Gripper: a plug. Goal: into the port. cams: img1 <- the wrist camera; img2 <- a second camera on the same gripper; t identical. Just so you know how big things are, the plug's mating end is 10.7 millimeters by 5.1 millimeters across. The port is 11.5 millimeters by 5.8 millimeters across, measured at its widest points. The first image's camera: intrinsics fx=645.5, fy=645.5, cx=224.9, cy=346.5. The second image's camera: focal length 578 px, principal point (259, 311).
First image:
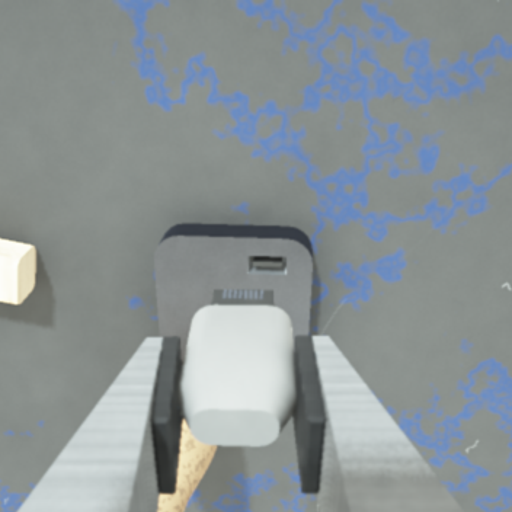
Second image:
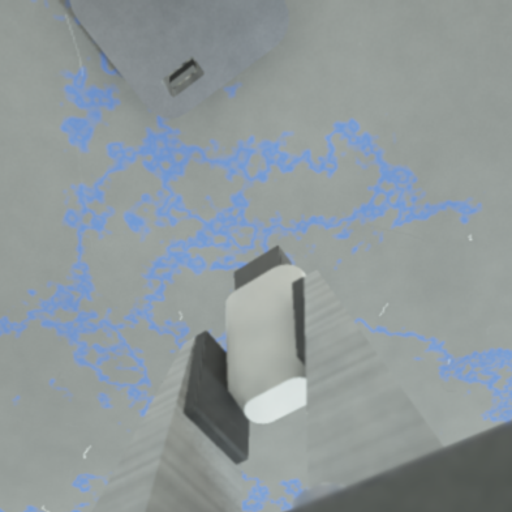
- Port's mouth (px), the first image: (267, 265)
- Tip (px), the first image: (243, 301)
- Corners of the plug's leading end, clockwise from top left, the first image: (213, 288), (273, 289), (272, 314), (214, 313)
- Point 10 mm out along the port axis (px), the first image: (265, 279)
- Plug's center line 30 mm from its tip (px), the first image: (236, 396)
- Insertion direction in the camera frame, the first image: [0.11, -0.50, 0.86]
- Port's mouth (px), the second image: (182, 77)
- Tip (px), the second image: (262, 266)
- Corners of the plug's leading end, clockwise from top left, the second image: (233, 271), (278, 244), (291, 261), (247, 288)
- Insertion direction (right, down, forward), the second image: [-0.12, -0.57, 0.81]
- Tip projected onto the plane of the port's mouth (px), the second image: (233, 144)
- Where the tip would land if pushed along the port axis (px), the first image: (267, 185)
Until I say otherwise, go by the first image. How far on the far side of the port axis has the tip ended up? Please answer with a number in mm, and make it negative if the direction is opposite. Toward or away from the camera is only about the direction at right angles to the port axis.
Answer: -23.7
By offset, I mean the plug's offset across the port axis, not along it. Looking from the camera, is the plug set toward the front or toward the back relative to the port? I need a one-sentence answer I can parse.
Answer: It is set toward the front.
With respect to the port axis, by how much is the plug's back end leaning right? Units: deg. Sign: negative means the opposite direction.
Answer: 3
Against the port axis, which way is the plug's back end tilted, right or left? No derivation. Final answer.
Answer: Right
